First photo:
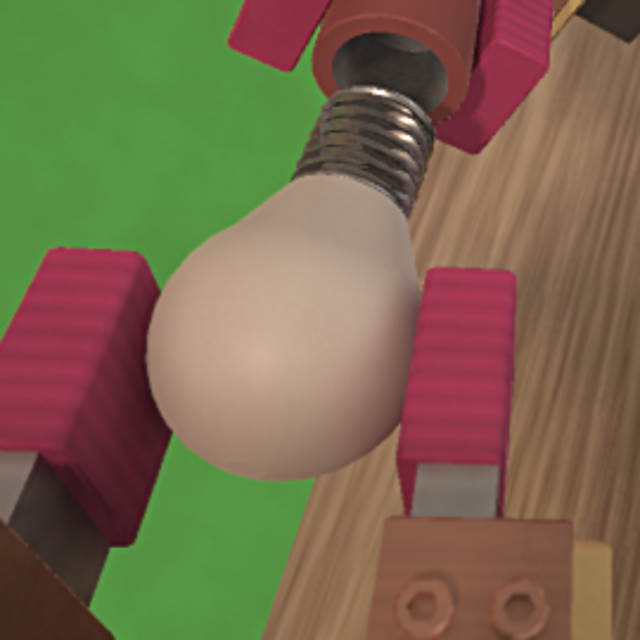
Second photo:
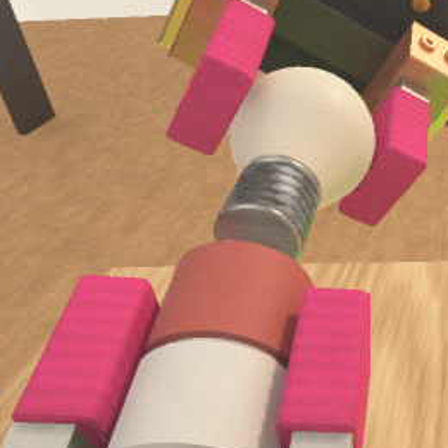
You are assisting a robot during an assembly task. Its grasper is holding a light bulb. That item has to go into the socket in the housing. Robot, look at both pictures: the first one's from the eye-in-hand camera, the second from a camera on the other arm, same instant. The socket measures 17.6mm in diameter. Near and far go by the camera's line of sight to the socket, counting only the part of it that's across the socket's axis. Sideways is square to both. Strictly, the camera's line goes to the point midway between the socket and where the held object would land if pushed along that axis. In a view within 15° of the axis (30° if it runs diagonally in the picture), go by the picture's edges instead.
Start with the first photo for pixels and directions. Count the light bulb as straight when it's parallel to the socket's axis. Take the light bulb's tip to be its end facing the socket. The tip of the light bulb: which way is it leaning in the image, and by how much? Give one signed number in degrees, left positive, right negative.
-6°

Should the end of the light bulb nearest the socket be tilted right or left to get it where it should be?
left

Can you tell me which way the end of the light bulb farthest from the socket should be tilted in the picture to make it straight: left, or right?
Right

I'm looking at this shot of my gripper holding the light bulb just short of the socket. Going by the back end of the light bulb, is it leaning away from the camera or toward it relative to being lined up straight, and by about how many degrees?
Away from the camera, 7°

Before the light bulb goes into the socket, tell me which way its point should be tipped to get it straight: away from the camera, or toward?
Away

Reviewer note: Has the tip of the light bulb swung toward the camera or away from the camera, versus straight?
The tip has swung 7° toward the camera.
